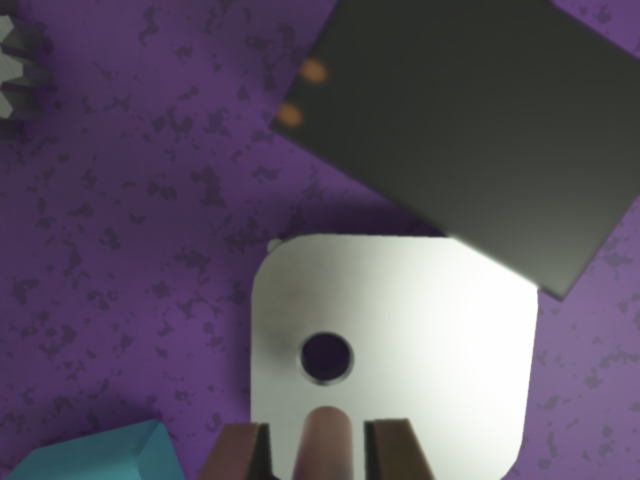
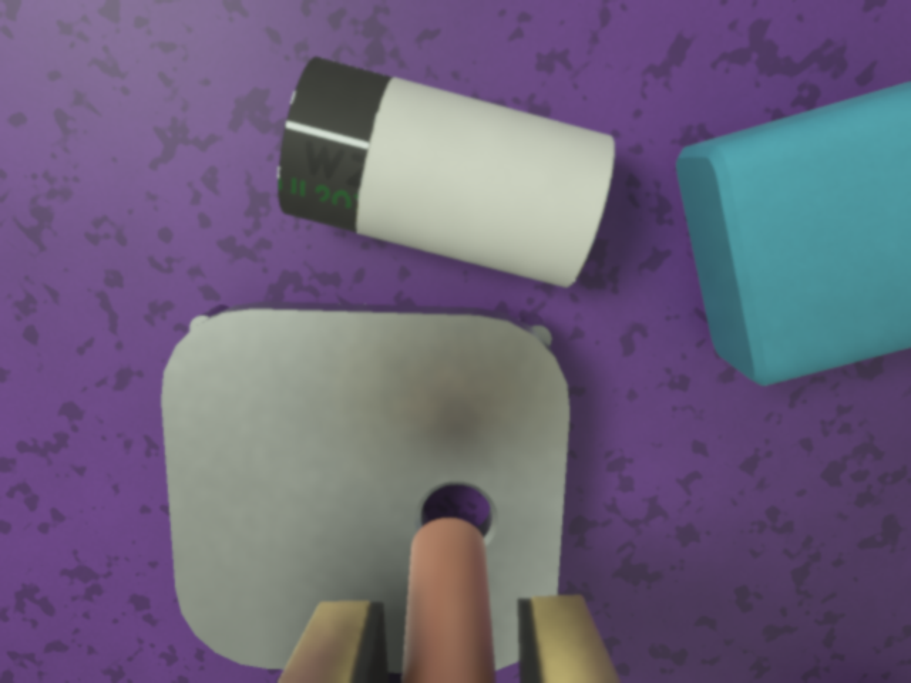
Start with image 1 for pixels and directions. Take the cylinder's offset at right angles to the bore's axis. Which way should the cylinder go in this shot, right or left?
It should go left.
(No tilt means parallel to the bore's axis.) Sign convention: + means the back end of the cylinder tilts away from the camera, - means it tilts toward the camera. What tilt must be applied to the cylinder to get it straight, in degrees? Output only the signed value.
+7
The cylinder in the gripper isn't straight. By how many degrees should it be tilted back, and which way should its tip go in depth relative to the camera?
7°, tip toward the camera
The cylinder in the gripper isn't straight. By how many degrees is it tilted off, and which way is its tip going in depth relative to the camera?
7°, tip away from the camera
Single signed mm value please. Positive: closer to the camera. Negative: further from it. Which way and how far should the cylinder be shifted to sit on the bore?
7
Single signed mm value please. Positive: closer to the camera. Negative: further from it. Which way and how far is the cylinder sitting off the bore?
-7
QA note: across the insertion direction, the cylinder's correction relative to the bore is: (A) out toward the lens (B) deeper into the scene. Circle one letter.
A
